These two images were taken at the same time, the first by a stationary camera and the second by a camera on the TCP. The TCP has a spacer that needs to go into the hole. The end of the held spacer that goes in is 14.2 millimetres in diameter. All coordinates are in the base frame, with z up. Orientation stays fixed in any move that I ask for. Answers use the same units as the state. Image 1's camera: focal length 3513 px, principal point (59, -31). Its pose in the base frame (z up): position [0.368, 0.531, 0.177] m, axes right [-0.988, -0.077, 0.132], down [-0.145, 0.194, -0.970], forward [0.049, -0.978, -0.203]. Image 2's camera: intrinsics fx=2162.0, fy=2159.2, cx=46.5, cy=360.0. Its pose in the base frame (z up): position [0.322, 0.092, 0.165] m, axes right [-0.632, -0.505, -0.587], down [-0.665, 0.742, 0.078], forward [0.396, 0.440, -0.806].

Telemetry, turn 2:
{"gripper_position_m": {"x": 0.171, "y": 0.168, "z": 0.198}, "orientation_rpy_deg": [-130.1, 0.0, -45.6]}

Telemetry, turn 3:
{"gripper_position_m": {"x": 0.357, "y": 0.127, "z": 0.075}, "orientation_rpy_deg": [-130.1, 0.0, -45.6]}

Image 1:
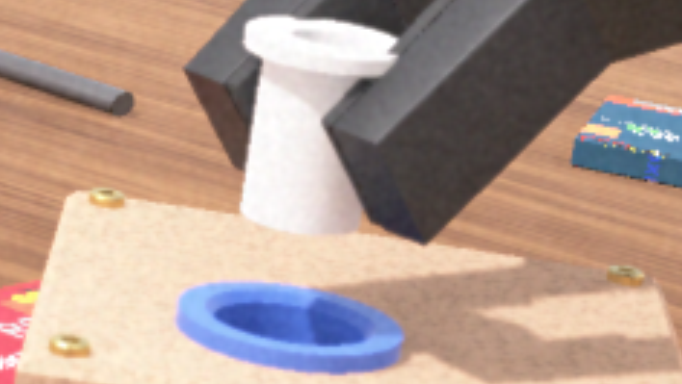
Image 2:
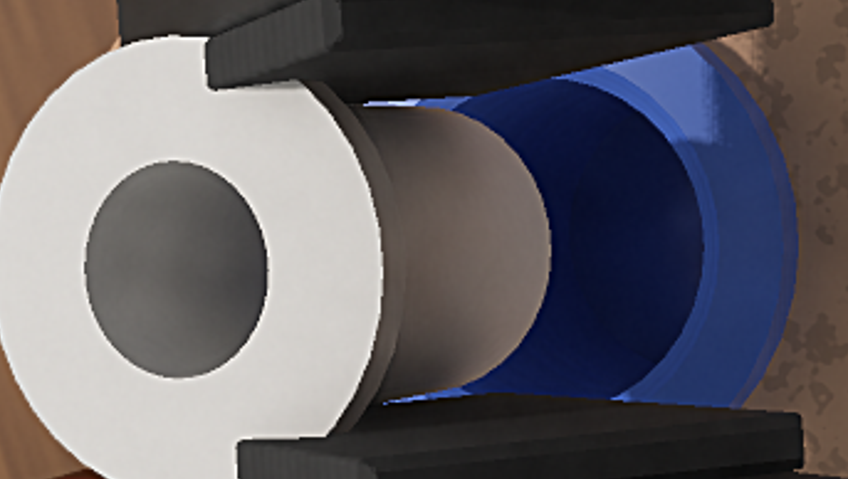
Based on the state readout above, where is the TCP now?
{"x": 0.357, "y": 0.127, "z": 0.075}
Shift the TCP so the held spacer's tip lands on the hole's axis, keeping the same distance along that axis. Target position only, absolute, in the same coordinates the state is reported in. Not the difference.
{"x": 0.356, "y": 0.127, "z": 0.075}
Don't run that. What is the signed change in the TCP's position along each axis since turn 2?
{"x": 0.186, "y": -0.041, "z": -0.123}
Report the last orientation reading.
[-130.1, 0.0, -45.6]
